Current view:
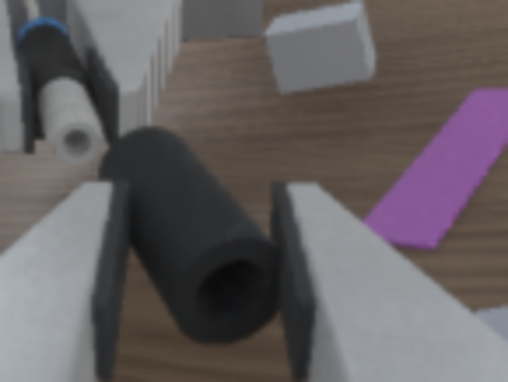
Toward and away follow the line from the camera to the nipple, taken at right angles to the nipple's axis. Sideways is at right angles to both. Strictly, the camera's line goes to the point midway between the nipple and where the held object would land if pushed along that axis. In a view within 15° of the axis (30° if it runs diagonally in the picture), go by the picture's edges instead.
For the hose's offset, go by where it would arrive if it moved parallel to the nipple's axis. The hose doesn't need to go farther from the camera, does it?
No, it doesn't.
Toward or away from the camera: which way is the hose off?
Away from the camera
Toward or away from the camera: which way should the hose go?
Toward the camera
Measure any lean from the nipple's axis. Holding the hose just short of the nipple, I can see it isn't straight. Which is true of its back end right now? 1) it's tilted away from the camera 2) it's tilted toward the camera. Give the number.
1
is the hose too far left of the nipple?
no
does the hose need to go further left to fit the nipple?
yes
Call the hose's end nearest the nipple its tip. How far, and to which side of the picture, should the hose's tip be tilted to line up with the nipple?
3.9° to the right
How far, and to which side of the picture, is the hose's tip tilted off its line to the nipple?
3.9° to the left
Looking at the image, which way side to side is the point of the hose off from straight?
Left
